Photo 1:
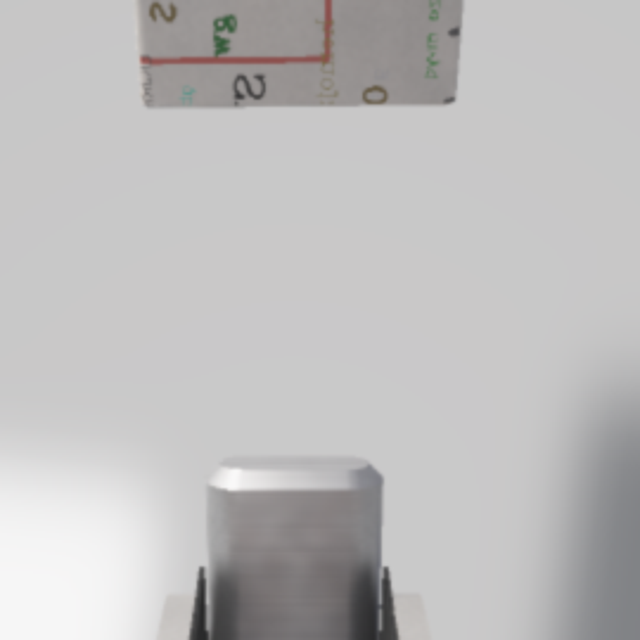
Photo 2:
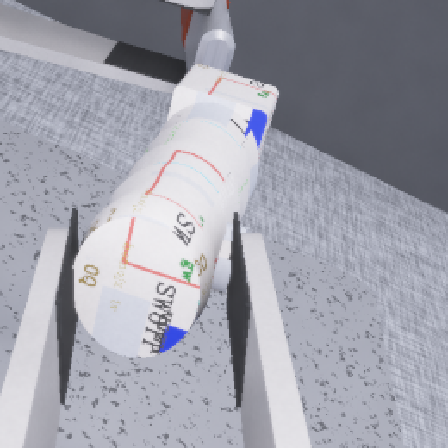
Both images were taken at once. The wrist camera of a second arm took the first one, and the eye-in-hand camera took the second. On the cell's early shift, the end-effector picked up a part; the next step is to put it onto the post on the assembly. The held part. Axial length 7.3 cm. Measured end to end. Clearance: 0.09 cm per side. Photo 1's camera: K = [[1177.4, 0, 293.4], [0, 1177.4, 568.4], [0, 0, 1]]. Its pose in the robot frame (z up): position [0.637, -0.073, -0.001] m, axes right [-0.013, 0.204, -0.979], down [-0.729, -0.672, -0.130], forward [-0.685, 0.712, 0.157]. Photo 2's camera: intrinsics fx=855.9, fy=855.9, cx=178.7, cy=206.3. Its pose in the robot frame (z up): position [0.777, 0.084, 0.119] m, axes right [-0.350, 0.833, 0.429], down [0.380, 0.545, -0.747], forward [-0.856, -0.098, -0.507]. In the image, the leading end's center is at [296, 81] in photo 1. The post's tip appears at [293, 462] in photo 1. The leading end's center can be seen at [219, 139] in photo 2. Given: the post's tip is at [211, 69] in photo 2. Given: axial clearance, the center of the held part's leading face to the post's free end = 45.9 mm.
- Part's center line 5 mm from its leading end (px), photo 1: [296, 34]
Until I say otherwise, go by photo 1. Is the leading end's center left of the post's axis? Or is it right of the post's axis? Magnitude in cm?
Right, 0.03 cm
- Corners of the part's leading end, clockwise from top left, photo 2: [193, 61], [280, 88], [243, 211], [163, 185]
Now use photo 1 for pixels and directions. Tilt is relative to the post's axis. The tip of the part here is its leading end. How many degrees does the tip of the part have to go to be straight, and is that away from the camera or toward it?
15°, toward the camera
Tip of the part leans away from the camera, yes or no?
Yes
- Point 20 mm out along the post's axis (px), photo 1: [293, 307]
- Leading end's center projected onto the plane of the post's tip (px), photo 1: [296, 462]
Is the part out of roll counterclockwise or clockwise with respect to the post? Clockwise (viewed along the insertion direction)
Counterclockwise
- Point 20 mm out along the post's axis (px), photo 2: [214, 96]
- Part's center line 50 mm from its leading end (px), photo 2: [167, 230]
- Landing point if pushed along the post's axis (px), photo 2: [211, 70]
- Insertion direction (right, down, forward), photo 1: [0.00, 0.93, 0.36]
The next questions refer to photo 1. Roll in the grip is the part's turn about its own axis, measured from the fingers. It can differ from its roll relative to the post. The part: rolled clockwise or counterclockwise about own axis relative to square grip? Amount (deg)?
Clockwise, 11 degrees
